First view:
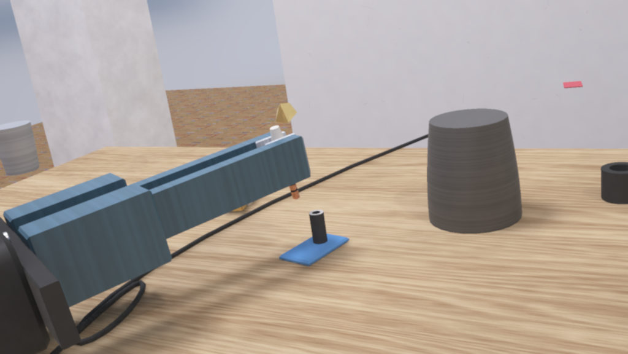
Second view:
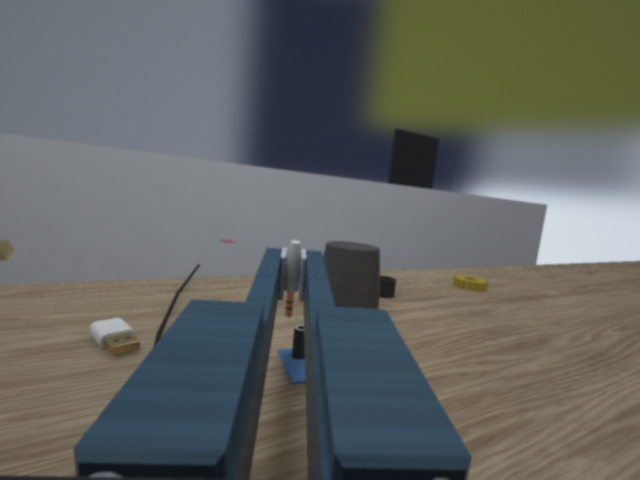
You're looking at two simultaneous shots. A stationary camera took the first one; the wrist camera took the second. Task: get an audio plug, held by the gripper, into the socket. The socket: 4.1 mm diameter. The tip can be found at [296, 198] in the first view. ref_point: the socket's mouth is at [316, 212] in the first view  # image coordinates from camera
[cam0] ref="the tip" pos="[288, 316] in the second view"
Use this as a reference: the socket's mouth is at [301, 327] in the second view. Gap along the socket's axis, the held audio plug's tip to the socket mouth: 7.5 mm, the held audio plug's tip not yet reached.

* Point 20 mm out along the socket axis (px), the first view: [310, 172]
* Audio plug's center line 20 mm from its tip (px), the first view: [284, 161]
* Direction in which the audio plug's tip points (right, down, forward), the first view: [0.27, 0.89, 0.38]
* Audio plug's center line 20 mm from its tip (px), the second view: [292, 277]
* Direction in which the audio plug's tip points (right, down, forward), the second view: [-0.11, 0.95, 0.30]
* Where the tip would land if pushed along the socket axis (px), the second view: [287, 331]
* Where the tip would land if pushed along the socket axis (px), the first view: [298, 212]
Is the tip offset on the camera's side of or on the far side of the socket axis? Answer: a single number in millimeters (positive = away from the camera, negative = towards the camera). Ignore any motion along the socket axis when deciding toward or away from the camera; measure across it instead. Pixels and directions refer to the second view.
-6
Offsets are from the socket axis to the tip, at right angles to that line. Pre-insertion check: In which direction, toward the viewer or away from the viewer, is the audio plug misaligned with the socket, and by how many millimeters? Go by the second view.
Toward the viewer, 6 mm
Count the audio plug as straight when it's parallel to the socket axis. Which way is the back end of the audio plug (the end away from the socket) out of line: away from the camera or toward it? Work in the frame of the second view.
Toward it
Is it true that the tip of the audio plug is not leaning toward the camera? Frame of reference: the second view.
Yes
